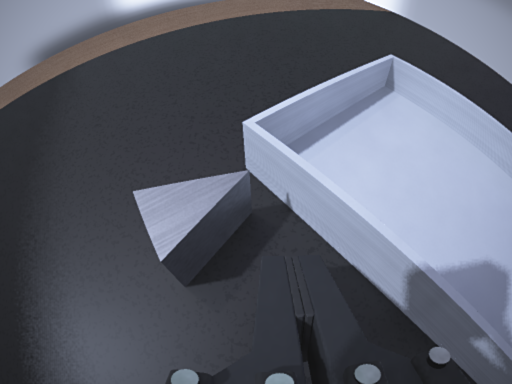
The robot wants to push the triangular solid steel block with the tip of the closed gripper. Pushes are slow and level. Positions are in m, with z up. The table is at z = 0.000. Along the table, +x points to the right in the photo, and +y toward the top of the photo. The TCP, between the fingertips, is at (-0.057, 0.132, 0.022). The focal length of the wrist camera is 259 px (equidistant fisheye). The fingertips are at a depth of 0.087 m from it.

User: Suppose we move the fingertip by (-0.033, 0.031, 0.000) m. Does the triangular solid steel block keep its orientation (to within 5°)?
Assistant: No
